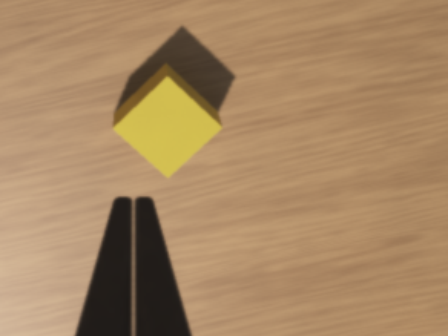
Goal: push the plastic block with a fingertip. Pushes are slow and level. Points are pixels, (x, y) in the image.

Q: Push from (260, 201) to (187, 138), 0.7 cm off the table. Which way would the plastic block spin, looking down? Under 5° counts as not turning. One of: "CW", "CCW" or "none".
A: none
